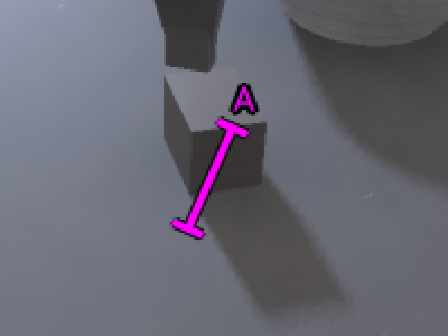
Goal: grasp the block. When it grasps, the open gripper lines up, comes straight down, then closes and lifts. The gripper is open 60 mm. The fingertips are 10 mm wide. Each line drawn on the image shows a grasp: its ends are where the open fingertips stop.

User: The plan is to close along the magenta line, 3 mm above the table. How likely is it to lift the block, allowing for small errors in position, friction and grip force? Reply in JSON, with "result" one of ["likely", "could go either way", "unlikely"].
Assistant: {"result": "unlikely"}
